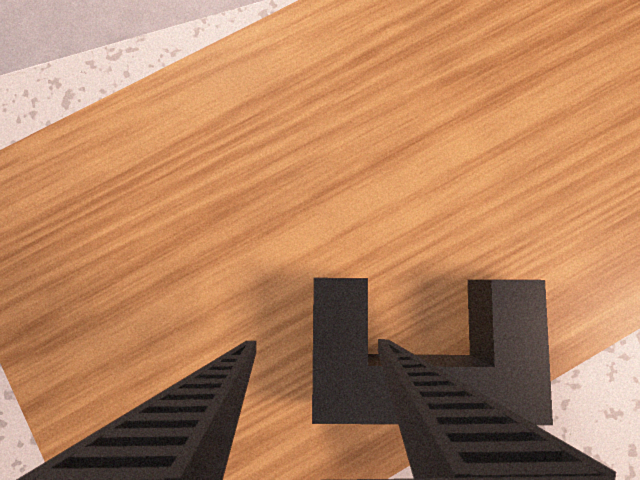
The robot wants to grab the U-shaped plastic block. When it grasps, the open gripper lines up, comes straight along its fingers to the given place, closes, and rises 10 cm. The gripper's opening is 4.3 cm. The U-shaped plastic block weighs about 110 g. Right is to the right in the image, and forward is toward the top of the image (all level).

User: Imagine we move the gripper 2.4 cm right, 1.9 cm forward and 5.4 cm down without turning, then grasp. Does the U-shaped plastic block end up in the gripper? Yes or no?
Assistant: No
